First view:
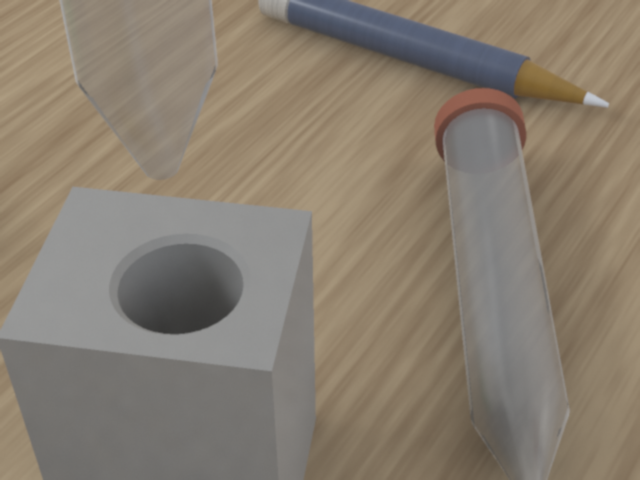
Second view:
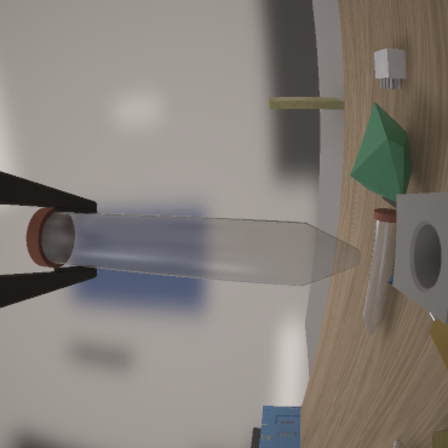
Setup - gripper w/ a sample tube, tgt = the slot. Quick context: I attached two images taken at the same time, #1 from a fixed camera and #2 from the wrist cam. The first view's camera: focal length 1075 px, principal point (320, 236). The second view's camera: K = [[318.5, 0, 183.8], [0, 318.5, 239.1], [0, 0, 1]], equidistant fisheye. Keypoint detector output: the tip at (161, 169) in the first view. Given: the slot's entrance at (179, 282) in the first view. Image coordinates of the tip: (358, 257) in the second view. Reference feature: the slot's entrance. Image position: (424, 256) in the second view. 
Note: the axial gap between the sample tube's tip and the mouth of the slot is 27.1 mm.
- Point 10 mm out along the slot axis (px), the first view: (174, 243)
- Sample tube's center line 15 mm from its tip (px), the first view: (150, 94)
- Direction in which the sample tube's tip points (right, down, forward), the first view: [0.02, 0.77, 0.64]
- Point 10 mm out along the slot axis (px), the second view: (401, 257)
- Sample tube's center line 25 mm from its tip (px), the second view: (290, 253)
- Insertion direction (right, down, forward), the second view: [0.97, 0.00, -0.25]
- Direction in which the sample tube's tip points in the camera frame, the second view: [0.96, 0.06, -0.26]
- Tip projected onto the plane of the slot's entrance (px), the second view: (423, 256)
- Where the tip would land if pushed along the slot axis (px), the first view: (177, 282)
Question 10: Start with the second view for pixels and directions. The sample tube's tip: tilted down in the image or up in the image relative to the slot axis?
Down
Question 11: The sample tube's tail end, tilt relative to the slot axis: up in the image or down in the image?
Up
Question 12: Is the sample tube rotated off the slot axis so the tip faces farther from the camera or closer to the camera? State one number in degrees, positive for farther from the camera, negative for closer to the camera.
-1
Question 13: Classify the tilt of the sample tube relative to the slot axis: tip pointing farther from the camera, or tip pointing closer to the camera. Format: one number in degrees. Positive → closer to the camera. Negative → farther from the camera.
1
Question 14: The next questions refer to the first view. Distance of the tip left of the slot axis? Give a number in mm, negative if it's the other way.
0.4
